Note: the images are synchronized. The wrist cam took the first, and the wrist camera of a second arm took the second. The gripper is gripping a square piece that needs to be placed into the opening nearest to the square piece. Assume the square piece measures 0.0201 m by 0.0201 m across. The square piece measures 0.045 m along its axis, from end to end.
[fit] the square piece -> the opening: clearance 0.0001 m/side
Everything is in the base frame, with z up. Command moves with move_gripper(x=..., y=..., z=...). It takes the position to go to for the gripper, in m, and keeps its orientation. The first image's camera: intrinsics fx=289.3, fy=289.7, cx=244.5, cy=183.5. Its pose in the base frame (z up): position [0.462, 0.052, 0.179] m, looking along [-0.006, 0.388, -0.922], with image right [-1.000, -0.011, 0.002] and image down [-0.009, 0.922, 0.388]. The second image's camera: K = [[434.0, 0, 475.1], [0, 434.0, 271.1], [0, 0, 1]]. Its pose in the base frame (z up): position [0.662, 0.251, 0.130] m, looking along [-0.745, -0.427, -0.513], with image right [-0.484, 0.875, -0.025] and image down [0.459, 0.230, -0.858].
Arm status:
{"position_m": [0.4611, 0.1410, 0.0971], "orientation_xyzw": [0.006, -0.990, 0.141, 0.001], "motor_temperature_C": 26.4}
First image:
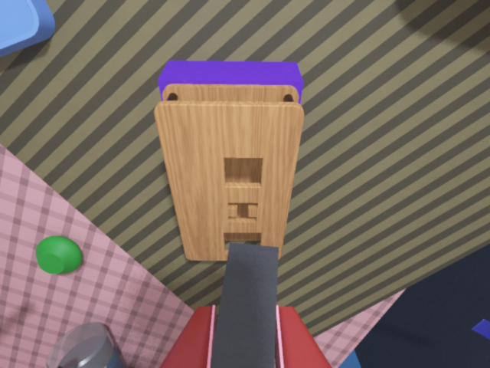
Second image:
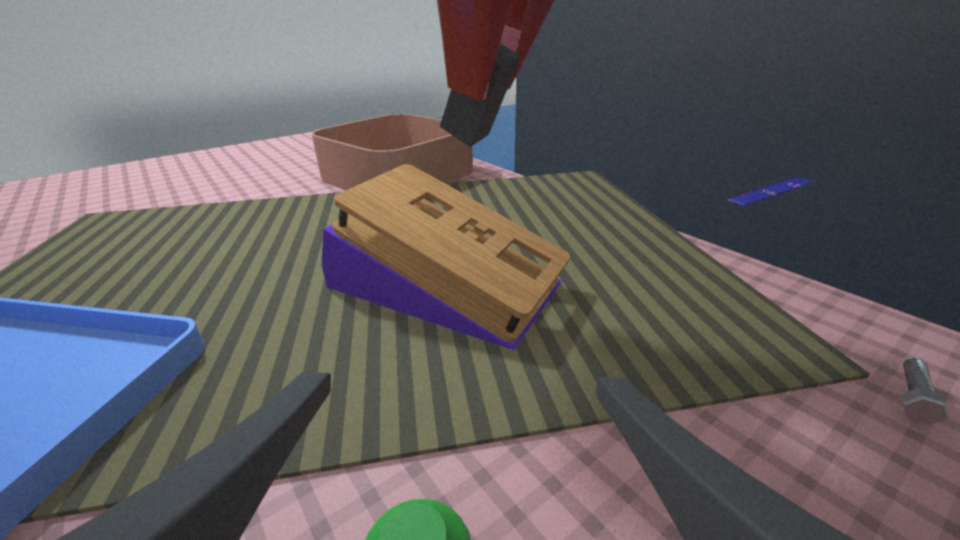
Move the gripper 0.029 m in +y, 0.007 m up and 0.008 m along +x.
move_gripper(x=0.4691, y=0.1700, z=0.1041)
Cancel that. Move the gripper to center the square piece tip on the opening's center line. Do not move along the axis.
move_gripper(x=0.4661, y=0.1357, z=0.0990)
